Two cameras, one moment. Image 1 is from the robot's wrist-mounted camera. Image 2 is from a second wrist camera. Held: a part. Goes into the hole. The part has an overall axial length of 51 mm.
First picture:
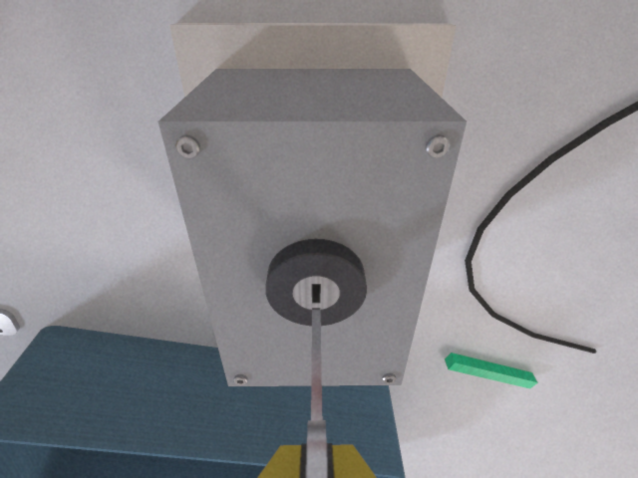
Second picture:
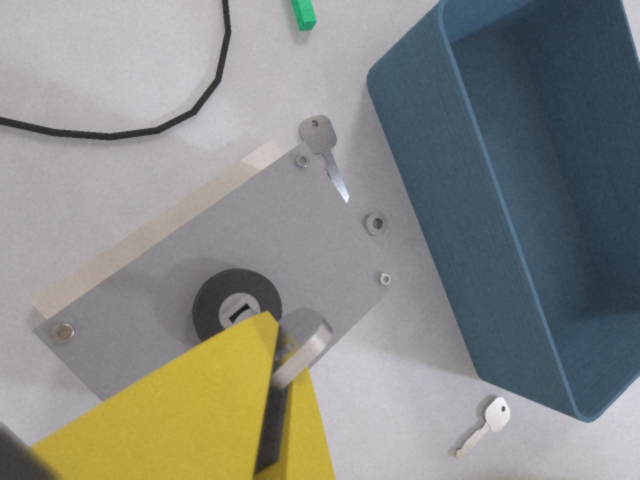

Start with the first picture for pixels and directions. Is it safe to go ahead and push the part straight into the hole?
Yes. It's lined up and straight, so push it straight in.
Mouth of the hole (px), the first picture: (316, 293)
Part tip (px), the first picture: (316, 310)
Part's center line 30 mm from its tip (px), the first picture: (316, 425)
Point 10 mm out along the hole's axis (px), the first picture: (316, 321)
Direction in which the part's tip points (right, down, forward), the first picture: [-0.01, -0.60, 0.80]
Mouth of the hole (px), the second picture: (239, 313)
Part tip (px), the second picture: (243, 316)
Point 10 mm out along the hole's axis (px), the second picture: (245, 318)
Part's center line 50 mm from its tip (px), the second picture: (293, 361)
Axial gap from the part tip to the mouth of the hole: 6.2 mm
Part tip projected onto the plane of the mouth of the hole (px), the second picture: (240, 313)
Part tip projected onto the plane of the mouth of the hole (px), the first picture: (316, 293)
